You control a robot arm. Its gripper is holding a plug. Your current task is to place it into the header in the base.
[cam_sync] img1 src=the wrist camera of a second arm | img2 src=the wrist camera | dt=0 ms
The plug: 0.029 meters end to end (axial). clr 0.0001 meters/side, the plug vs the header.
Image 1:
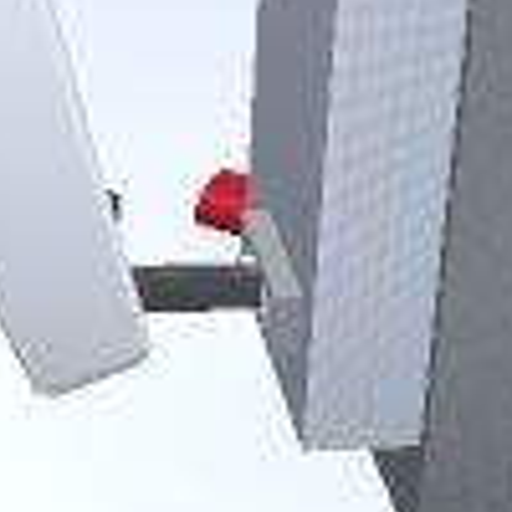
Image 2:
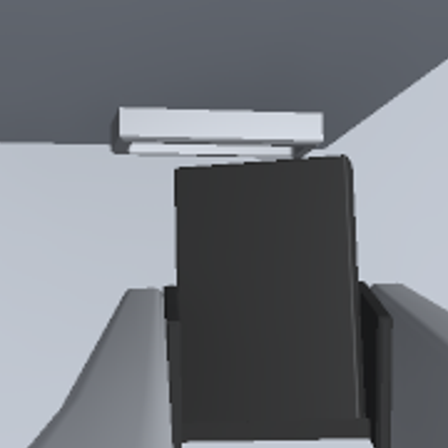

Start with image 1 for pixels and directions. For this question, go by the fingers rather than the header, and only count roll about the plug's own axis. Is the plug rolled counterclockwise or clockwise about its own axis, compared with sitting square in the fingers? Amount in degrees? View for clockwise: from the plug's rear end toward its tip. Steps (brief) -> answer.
Across its tip, its midline runs from x=245, y=266 to x=246, y=304
Square in the fingers, that would run from x=246, y=267 to x=245, y=302
So it's rolled about 17° counterclockwise
Final answer: Counterclockwise, 17°
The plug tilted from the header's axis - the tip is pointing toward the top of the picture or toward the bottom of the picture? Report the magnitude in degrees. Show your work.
Tip at x=246, y=285
10 mm back along its center line: x=162, y=288
If it were straight, that would be at x=162, y=288
The difference has a component of 0.3 px toward the top of the picture
At about 8.54 px/mm, that's 0.3 / 8.54 = 0.0 mm
Its rear end leans asin(0.0 / 10) = 0° that way
Final answer: 0°
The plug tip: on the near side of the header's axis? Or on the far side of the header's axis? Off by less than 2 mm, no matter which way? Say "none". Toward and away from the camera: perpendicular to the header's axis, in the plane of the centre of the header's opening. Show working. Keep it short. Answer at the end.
Image 1: tip at x=246, y=285, header at x=255, y=280
Image 2: tip at x=262, y=164, header at x=215, y=149
Let g be the gap along the axis, d the offset away from image 1's camera, and s the offset downward in image 1
s ≈ 0.5 mm
In image 1 it looks 1.1 mm out along the axis: 0.98 g + 0.18 d = 1.1
In image 2 it looks 5.1 mm across the axis (right is positive): -0.96 d + 0.29 s = 5.1
Solving: g = 2.1 mm, d = -5.2 mm
Final answer: Near side
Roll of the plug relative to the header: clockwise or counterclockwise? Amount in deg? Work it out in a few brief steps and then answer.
Across its tip, its midline runs from x=245, y=266 to x=246, y=304
Matched to the header, that would run from x=247, y=268 to x=245, y=301
So it's rolled about 26° counterclockwise
Final answer: Counterclockwise, 26°
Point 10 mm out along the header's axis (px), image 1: x=172, y=283
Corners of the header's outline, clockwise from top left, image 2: x=132, y=143, x=306, y=147, x=294, y=156, x=126, y=152
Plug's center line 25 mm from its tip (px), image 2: x=271, y=399
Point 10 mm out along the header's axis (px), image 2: x=218, y=240
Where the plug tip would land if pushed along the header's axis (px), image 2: x=262, y=146
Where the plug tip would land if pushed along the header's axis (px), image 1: x=262, y=284
